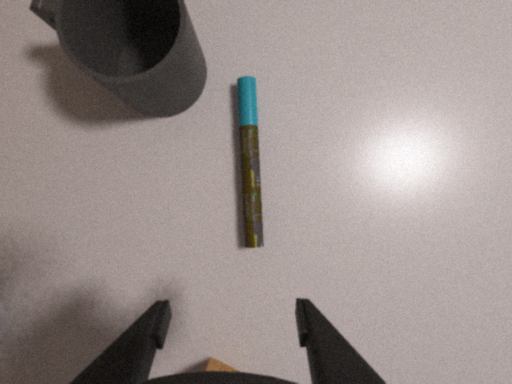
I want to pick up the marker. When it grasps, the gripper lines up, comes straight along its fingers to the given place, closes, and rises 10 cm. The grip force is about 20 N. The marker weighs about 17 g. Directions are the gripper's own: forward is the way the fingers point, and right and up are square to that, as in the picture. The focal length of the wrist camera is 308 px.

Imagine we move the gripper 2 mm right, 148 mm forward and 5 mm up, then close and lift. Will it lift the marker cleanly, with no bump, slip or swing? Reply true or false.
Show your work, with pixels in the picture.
Open fingertips: (214, 158) and (276, 157)
Their height above the table: 11 mm
Way in: clear.
The fingers overlap it by 9 mm from their tips.
Width at the pads: 15 mm
Once gripped, the pads press on it about 5° from head-on.
Weight: about 17 g
Center of mass: (250, 162)
The pads can hold that.
Answer: true

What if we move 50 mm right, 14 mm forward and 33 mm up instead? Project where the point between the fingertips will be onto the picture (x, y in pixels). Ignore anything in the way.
(353, 220)

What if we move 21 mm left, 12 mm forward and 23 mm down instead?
(193, 320)

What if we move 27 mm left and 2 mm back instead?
(166, 310)

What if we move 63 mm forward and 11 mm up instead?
(238, 204)
